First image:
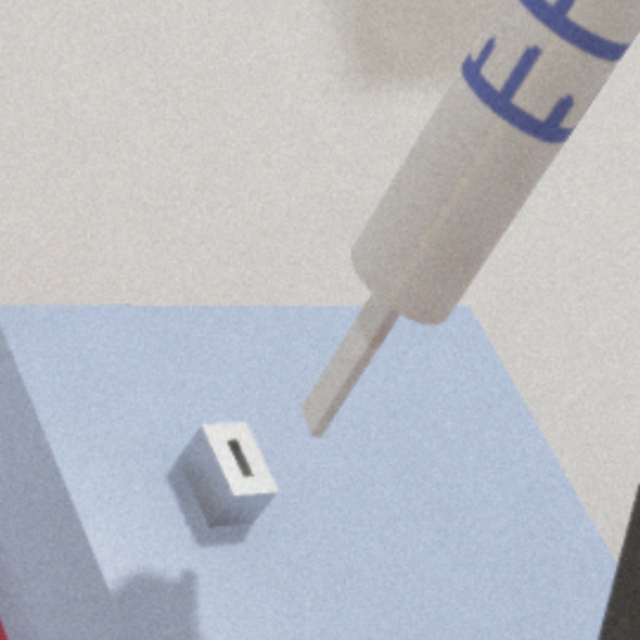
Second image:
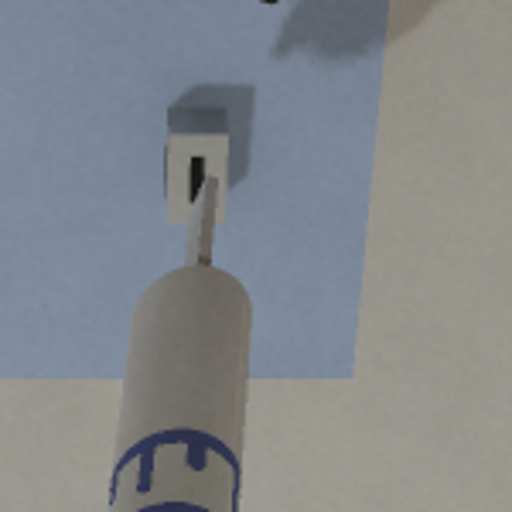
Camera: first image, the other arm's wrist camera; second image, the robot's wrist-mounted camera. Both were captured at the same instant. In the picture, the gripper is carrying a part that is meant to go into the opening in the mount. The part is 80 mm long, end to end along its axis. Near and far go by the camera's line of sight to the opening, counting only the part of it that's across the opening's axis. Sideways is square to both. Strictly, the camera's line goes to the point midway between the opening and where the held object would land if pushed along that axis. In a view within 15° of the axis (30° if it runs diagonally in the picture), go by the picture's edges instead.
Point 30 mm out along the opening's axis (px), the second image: [208, 385]
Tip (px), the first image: [310, 422]
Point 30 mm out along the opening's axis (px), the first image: [429, 212]
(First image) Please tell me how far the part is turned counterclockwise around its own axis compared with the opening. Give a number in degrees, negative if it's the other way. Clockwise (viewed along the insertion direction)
-19
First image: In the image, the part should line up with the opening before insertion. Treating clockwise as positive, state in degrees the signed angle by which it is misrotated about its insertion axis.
+19°
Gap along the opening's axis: 9.7 mm
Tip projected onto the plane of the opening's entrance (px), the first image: [254, 492]
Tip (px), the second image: [204, 195]
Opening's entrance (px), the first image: [240, 457]
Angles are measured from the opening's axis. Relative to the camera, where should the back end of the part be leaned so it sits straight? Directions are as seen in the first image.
Toward the camera
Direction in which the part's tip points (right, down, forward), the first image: [-0.42, 0.69, 0.59]
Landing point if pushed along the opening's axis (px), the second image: [200, 136]
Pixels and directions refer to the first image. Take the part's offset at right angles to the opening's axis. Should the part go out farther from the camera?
Yes
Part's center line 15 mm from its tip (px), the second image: [190, 330]
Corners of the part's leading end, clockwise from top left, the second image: [206, 173], [218, 177], [201, 216], [189, 212]
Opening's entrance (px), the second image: [197, 180]
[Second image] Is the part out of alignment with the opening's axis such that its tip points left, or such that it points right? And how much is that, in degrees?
6° right
